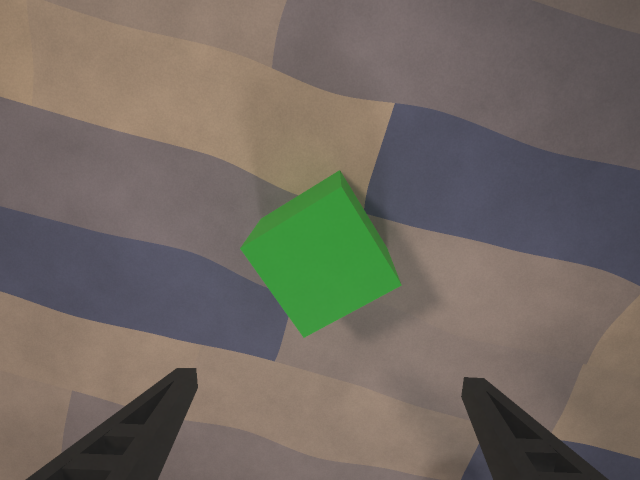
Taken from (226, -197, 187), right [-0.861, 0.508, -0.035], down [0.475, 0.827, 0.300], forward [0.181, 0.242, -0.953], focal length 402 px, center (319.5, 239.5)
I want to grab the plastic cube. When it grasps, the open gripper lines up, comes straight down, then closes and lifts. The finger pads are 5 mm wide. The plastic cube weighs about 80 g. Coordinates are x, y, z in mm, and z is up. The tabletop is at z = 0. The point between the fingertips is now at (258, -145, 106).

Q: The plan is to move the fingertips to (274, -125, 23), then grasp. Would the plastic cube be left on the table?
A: Yes

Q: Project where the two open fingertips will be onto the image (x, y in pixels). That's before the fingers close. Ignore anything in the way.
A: (254, 309) and (392, 313)

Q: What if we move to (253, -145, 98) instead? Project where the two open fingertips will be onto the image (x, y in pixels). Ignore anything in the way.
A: (223, 349) and (470, 357)
